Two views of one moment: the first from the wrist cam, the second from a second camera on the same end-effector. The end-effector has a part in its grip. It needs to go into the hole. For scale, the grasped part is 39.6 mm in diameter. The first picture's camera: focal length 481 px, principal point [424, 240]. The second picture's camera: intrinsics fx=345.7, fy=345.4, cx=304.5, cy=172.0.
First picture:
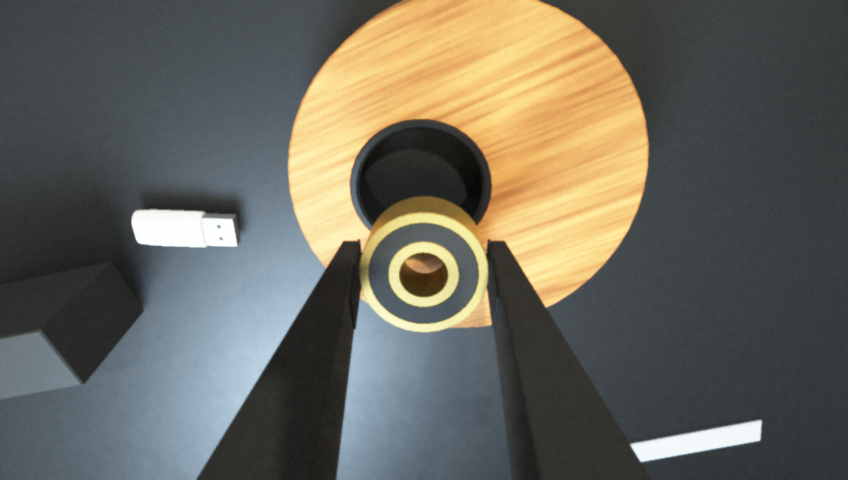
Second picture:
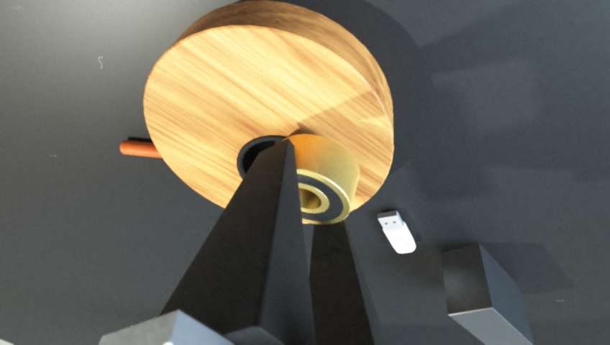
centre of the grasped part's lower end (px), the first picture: [424, 252]
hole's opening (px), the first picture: [420, 190]
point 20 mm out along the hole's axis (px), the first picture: [420, 218]
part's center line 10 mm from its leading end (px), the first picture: [424, 264]
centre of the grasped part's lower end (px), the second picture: [316, 165]
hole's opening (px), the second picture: [281, 173]
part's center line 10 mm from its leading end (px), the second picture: [310, 182]
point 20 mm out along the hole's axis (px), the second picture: [272, 204]
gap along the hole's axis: 0.39 cm
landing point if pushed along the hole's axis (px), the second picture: [317, 159]
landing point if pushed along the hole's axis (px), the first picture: [424, 246]
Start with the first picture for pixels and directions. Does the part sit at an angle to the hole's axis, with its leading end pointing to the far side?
yes
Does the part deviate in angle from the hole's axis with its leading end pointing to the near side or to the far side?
far side
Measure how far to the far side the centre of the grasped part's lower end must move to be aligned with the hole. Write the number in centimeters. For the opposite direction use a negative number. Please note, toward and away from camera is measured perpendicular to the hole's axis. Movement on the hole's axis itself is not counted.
-2.12
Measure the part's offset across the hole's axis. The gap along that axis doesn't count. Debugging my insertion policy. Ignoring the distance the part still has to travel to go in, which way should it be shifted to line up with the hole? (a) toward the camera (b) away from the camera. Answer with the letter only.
a
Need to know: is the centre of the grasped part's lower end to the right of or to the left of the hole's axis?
right
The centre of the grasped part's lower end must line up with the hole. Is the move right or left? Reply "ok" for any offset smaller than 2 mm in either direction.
ok
